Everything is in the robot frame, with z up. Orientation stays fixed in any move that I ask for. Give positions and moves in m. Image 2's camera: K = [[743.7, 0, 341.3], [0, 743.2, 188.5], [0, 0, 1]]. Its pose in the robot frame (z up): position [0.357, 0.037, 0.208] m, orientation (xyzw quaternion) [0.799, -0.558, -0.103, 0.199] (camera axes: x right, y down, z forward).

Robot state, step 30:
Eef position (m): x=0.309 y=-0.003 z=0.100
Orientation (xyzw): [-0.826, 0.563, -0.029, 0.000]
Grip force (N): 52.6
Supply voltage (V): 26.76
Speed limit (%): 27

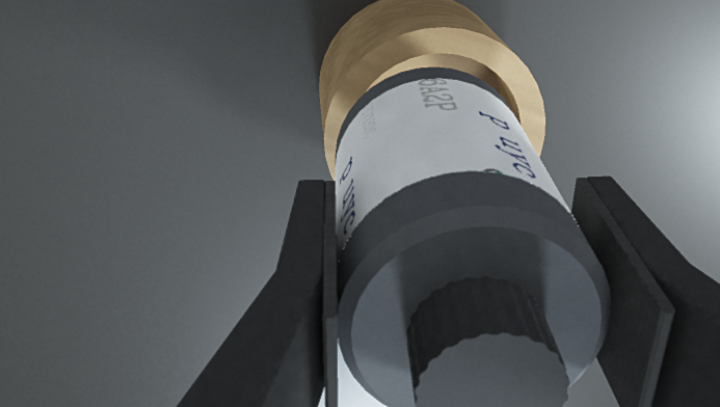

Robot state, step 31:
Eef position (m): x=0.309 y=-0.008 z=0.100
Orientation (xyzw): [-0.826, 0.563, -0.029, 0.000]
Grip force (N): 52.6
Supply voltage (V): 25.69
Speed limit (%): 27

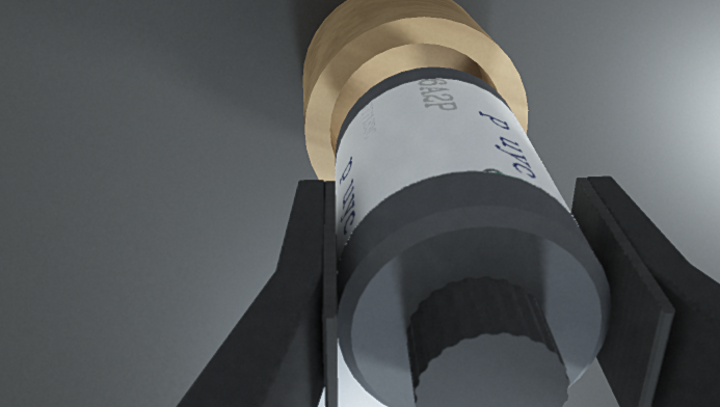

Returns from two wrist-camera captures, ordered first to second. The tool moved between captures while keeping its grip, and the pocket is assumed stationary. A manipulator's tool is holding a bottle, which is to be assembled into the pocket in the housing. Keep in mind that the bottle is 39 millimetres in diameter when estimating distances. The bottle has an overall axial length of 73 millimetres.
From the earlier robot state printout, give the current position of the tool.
x=0.309 y=-0.008 z=0.100
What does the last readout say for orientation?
[-0.826, 0.563, -0.029, 0.000]
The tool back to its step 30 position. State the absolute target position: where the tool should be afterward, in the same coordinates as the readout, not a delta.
x=0.309 y=-0.003 z=0.100
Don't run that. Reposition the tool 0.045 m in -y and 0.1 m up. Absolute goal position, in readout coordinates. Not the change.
x=0.309 y=-0.053 z=0.200
